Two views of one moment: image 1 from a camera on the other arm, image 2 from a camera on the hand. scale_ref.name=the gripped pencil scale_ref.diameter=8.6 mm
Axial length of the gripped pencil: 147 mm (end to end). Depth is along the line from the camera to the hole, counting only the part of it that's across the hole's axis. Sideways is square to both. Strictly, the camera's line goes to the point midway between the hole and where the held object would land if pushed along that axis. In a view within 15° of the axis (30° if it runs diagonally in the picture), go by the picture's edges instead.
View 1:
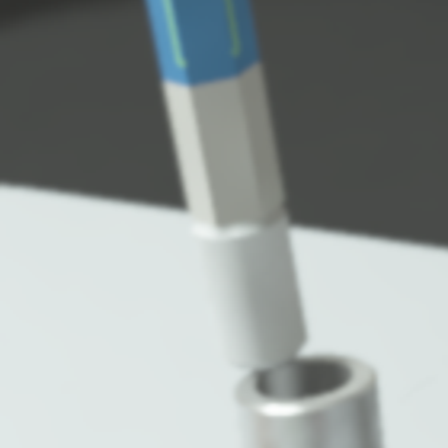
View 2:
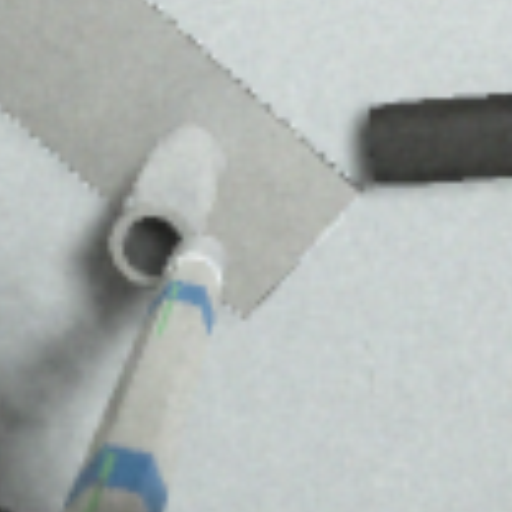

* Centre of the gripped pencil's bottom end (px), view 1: [265, 355]
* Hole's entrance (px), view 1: [304, 379]
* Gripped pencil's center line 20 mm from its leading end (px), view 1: [227, 154]
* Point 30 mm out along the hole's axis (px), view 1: [262, 56]
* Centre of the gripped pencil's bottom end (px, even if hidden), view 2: [200, 261]
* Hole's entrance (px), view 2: [152, 246]
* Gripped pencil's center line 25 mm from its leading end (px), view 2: [185, 304]
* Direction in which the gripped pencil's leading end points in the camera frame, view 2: [-0.04, -0.21, 0.98]
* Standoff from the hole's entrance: 0.03 cm
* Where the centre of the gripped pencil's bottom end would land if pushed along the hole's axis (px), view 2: [200, 260]
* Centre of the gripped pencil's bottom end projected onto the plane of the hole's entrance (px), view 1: [265, 358]
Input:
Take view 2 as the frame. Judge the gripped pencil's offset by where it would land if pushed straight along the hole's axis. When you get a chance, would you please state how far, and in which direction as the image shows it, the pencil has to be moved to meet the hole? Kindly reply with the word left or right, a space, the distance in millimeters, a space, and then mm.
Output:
left 7.6 mm
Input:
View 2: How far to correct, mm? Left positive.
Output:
7.6 mm
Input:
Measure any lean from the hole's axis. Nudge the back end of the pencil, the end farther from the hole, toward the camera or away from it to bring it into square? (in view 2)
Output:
Away from it
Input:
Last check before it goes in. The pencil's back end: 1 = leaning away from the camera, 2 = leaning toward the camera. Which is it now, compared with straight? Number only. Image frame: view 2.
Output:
2
